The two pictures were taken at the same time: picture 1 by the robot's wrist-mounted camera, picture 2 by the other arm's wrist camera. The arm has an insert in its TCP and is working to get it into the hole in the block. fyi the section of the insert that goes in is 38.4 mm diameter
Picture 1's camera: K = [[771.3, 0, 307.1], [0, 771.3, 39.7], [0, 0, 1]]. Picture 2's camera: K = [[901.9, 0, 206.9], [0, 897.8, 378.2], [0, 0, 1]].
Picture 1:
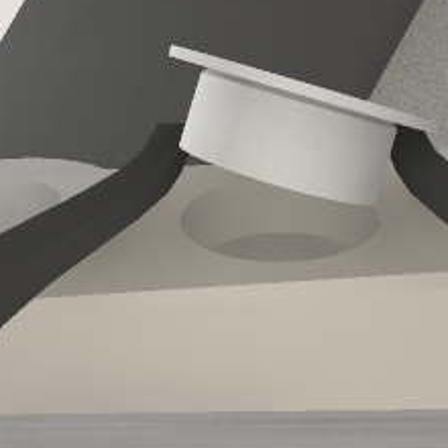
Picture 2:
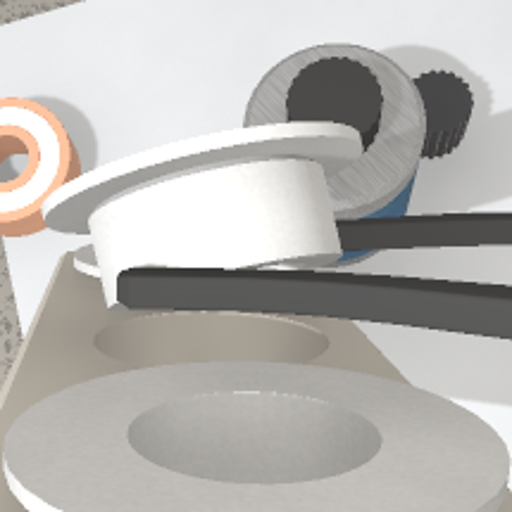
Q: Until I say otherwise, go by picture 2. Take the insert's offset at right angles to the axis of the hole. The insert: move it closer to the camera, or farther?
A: Farther
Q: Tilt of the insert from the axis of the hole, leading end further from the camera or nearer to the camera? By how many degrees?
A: nearer, 17 deg
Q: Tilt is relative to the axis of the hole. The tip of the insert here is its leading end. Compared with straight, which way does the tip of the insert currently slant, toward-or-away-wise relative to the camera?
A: Toward the camera
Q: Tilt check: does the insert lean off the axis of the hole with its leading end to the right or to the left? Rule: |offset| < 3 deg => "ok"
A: right
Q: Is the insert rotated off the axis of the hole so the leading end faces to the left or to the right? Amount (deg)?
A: right, 14 deg
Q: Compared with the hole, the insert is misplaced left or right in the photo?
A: Right
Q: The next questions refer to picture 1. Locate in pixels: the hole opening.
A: [281, 214]
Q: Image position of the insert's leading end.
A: [277, 172]
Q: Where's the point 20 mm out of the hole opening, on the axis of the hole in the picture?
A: [281, 115]
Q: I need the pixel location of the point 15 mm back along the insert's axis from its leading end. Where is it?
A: [300, 96]
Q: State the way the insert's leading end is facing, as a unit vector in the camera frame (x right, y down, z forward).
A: [-0.28, 0.96, -0.07]
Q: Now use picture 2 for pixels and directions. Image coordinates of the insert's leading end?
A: [224, 283]
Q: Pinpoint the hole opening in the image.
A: [211, 338]
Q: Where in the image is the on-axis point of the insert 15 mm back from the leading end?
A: [204, 193]
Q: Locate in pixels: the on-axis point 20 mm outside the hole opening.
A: [212, 216]
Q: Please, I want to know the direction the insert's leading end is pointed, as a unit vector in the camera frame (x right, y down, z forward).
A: [0.22, 0.98, 0.01]
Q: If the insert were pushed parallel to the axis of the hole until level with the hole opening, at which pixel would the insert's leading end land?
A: [223, 339]
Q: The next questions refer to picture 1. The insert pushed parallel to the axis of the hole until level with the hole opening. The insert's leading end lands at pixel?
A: [278, 219]
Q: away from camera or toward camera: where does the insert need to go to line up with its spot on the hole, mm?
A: away from camera, 2.1 mm
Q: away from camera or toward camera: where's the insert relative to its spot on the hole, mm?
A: toward camera, 2.1 mm
